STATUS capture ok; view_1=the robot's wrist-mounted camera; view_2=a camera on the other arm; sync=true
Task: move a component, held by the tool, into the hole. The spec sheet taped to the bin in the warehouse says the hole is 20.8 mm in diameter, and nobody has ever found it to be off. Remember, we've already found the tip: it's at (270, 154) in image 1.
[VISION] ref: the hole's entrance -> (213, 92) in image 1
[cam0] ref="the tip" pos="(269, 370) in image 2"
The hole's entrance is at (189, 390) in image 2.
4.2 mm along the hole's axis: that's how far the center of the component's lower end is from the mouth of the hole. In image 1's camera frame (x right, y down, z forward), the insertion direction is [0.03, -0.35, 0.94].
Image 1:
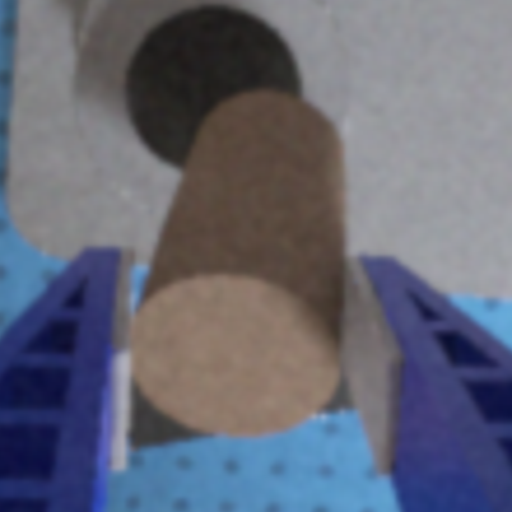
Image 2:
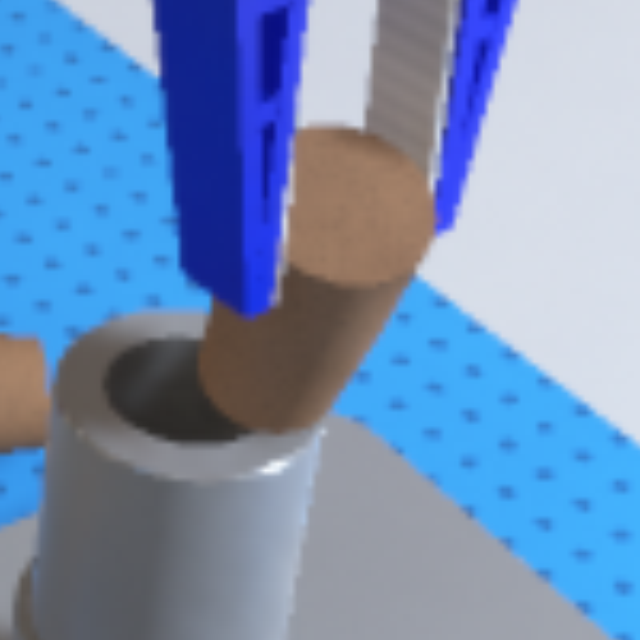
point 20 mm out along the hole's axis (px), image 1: (219, 138)
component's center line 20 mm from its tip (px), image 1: (250, 262)
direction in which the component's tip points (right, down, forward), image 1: [0.18, -0.63, 0.76]
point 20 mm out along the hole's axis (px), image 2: (208, 255)
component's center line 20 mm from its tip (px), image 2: (309, 280)
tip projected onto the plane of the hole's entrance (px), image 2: (264, 398)
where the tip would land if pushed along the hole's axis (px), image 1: (268, 144)

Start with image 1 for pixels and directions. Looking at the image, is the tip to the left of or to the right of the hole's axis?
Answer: right

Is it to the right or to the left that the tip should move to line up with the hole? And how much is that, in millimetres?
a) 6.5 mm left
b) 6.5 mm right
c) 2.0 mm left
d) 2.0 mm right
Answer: a

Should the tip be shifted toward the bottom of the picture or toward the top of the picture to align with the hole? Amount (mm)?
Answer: up, 6.3 mm

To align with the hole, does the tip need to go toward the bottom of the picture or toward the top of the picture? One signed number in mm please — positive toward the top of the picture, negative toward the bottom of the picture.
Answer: 6.3

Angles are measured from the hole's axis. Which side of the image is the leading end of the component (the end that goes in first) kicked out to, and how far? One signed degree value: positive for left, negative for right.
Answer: -8.8°

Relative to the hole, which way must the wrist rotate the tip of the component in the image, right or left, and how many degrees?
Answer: Left, 8.8 degrees

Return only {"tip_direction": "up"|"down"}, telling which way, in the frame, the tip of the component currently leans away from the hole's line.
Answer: {"tip_direction": "up"}

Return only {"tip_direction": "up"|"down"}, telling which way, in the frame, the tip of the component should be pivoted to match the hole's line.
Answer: {"tip_direction": "down"}
